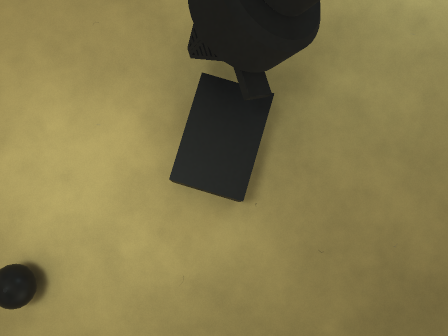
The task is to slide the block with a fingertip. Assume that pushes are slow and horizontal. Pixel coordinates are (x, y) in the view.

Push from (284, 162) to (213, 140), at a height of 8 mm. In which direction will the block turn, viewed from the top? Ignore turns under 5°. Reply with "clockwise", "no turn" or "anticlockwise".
no turn
